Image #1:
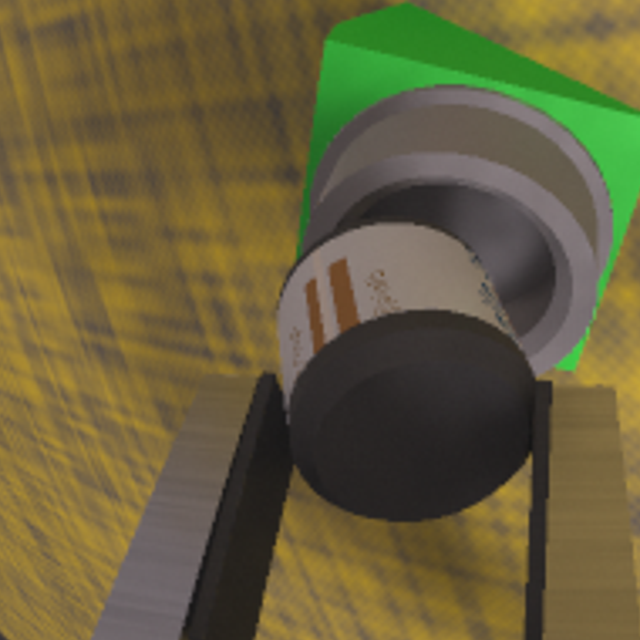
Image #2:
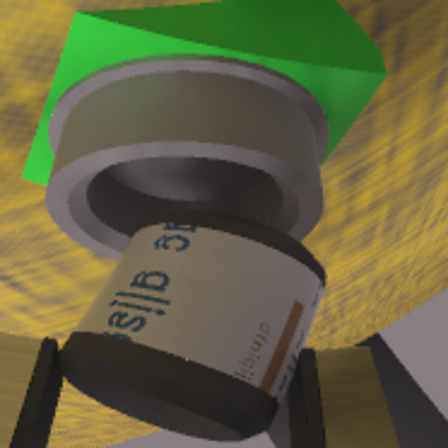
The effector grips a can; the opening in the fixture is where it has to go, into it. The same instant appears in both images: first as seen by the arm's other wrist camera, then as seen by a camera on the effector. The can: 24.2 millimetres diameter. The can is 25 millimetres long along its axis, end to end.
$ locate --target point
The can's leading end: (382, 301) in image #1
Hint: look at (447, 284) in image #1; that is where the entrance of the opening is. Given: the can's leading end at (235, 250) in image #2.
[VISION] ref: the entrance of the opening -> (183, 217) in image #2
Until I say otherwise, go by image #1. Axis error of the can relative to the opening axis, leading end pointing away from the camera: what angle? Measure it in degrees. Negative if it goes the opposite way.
9

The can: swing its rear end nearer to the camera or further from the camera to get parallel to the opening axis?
further

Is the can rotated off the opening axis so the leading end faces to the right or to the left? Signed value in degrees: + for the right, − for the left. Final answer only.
-18

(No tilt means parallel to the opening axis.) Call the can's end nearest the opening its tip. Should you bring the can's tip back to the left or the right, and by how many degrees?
The right, 18°
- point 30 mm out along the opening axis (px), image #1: (406, 479)
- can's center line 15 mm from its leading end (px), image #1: (405, 382)
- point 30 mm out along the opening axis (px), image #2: (165, 424)
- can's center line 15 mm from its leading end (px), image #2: (188, 346)
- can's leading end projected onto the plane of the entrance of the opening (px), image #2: (235, 221)
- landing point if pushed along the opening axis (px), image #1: (390, 277)
